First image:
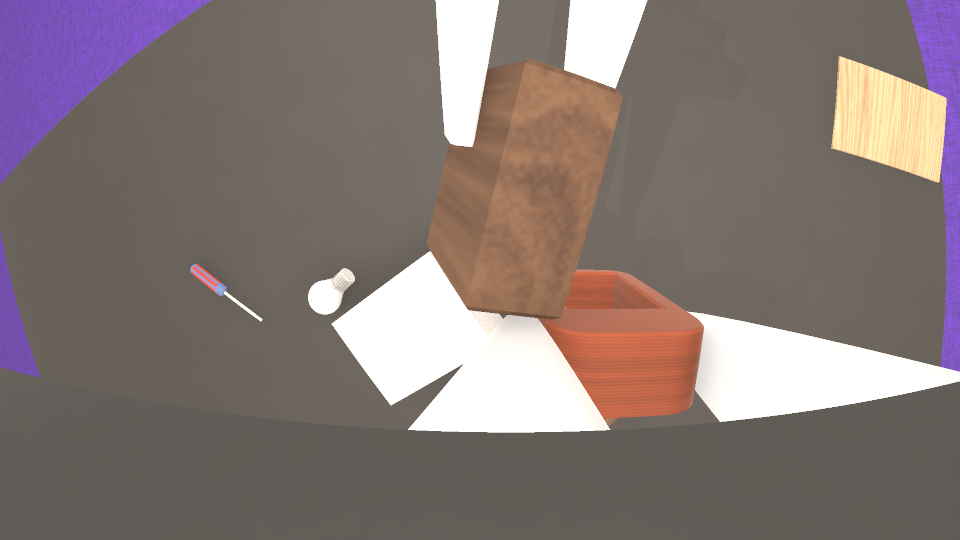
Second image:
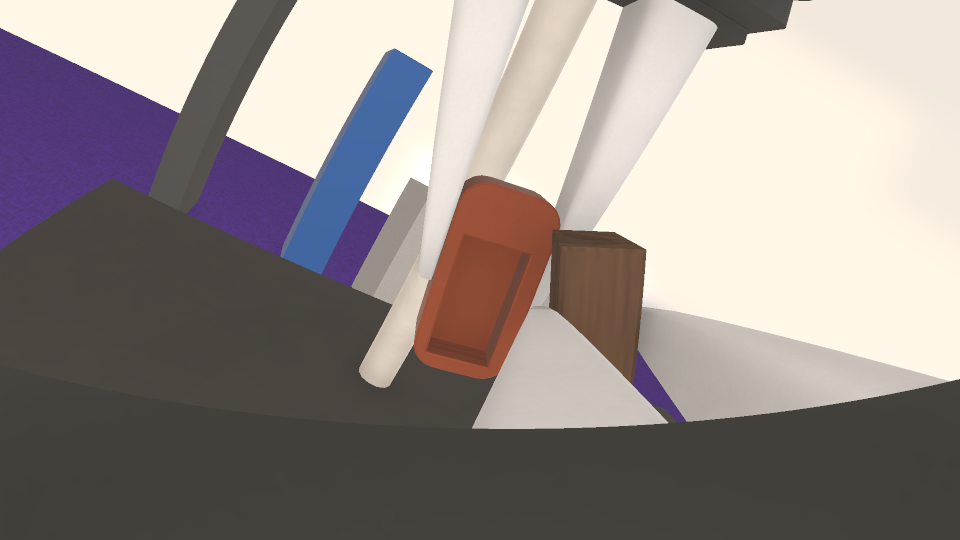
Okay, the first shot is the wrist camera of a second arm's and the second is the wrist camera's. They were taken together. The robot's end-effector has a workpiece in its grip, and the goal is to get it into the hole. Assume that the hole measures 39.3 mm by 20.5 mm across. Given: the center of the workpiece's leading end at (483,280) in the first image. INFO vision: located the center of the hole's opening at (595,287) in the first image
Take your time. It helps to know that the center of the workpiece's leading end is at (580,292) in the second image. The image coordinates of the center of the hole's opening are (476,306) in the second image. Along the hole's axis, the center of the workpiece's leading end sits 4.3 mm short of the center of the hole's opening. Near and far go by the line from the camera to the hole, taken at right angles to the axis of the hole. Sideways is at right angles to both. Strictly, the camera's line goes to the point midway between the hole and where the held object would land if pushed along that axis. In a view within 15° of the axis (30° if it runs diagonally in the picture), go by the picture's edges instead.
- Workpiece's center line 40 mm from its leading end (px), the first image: (531,88)
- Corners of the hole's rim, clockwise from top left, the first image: (544,271), (614,272), (663,307), (568,308)
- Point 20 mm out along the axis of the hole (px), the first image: (599,204)
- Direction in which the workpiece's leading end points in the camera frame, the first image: [-0.23, 0.94, 0.26]
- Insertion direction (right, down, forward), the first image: [-0.01, 0.98, 0.18]
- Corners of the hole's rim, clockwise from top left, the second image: (464,235), (531,256), (487,368), (426,352)
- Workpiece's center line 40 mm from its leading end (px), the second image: (597,332)
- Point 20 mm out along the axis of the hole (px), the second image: (482,335)
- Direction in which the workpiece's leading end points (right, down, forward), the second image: [0.11, -0.17, 0.98]
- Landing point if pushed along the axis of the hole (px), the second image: (576,287)
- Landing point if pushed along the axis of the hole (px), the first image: (483,300)
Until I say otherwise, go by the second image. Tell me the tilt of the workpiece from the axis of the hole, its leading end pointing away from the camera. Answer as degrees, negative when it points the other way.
+12.6
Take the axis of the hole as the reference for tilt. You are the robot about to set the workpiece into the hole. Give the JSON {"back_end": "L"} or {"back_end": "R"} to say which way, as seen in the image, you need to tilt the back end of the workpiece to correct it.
{"back_end": "R"}
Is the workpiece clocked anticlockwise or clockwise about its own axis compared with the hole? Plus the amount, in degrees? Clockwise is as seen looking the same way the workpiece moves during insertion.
Anticlockwise, 17.7°
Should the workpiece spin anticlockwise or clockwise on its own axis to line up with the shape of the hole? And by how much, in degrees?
Clockwise, 17.7°
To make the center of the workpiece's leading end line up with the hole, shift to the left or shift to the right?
Left
